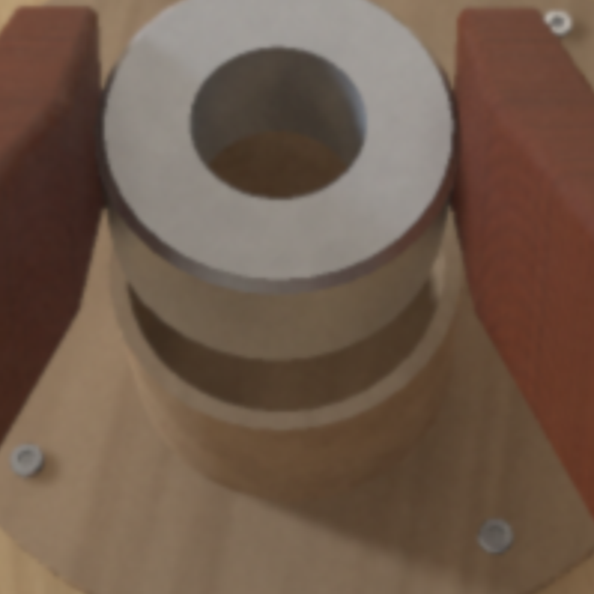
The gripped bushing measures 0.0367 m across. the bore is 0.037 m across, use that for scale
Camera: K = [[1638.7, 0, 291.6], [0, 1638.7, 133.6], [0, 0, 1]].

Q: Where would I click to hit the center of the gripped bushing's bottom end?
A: (277, 201)

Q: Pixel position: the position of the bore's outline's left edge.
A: (126, 279)

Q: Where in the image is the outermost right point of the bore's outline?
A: (442, 245)

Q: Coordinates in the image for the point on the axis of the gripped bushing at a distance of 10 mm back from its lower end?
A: (277, 156)

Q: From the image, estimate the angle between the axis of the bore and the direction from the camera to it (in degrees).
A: 27

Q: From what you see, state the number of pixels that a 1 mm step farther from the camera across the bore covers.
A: 7.7

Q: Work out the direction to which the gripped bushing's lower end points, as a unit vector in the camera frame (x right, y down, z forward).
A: [-0.02, 0.50, 0.87]

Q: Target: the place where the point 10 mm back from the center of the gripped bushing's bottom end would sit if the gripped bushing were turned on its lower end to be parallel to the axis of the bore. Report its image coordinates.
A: (272, 154)

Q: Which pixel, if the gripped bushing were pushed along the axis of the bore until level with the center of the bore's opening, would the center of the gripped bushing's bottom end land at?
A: (283, 262)

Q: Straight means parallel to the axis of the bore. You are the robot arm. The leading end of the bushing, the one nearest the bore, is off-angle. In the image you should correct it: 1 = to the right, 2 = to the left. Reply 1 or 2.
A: 1

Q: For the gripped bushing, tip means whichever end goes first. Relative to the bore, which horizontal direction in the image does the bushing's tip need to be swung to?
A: Right

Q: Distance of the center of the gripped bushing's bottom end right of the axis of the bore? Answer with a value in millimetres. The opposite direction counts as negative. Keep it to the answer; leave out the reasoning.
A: -0.1

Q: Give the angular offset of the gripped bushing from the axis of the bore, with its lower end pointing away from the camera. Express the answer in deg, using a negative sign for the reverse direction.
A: 2
